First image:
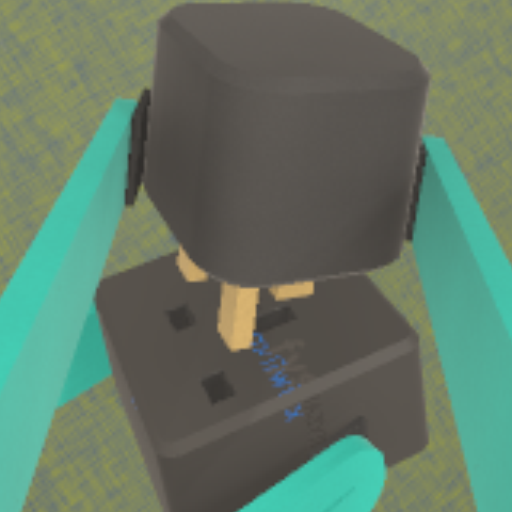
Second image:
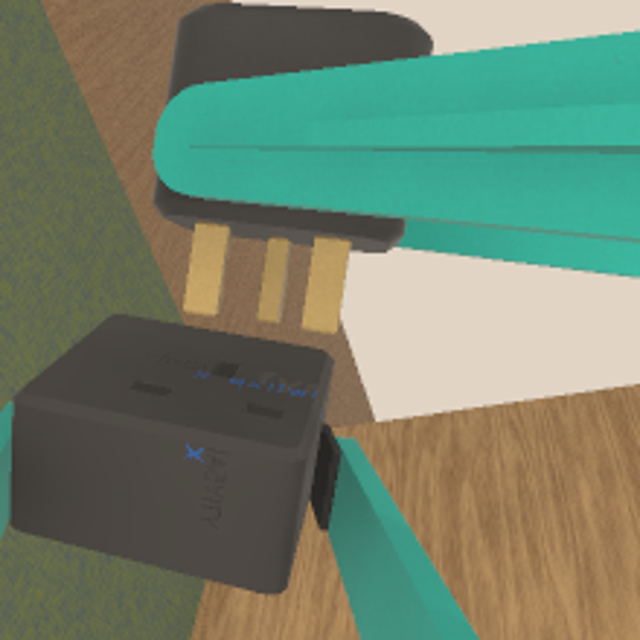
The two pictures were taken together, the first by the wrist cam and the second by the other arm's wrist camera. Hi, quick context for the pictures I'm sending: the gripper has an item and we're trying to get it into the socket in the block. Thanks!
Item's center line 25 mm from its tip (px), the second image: [283, 195]

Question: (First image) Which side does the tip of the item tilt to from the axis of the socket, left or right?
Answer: Left
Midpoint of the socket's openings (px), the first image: [240, 332]
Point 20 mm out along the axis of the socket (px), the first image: [225, 253]
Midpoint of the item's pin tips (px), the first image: [256, 298]
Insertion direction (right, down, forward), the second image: [-0.08, 0.94, 0.32]
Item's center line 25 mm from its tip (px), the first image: [270, 182]

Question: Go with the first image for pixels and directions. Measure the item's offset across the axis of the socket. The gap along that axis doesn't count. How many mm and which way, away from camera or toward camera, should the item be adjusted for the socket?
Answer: 6.5 mm away from the camera.

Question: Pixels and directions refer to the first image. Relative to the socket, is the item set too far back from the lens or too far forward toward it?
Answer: Too far forward toward the lens, 6.5 mm.
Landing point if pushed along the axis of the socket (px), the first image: [265, 350]
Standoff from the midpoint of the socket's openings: 13.1 mm

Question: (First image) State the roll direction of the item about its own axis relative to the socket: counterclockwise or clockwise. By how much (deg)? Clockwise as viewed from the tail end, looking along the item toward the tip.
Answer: 1° counterclockwise
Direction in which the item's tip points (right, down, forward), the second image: [-0.14, 0.99, 0.05]
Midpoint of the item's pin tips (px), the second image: [264, 322]
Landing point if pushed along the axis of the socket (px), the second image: [256, 383]
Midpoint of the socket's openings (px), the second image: [218, 381]
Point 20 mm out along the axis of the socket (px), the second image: [229, 285]

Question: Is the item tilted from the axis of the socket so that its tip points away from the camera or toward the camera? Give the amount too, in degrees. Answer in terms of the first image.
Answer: 6° toward

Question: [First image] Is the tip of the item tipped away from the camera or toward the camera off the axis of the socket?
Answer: Toward

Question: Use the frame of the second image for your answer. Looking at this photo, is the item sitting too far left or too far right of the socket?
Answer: It's sitting too far right.

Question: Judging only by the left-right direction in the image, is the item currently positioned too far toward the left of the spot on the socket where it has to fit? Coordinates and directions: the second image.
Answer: No
